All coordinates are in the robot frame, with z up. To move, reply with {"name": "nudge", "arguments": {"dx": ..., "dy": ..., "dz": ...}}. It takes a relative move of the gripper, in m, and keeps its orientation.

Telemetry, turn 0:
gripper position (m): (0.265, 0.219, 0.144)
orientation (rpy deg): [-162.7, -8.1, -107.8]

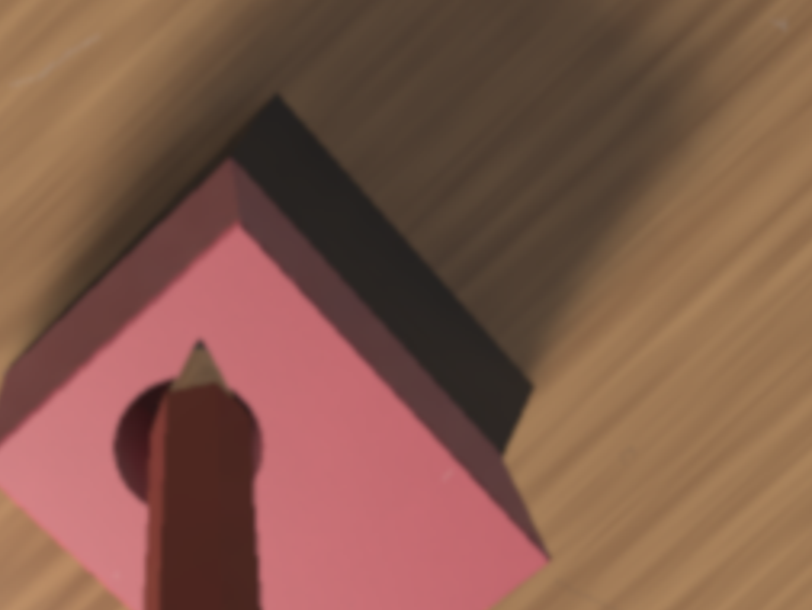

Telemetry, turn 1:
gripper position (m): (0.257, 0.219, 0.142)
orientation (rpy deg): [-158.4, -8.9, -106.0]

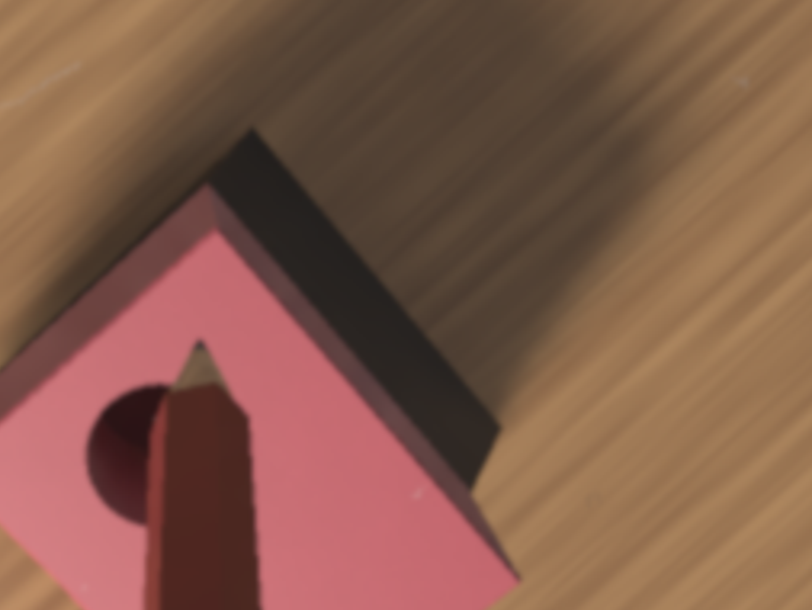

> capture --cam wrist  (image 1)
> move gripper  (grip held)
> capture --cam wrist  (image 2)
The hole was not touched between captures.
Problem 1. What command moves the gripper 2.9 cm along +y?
{"name": "nudge", "arguments": {"dx": 0.000, "dy": 0.029, "dz": 0.000}}
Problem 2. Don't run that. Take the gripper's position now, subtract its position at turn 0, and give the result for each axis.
(-0.008, 0.000, -0.002)
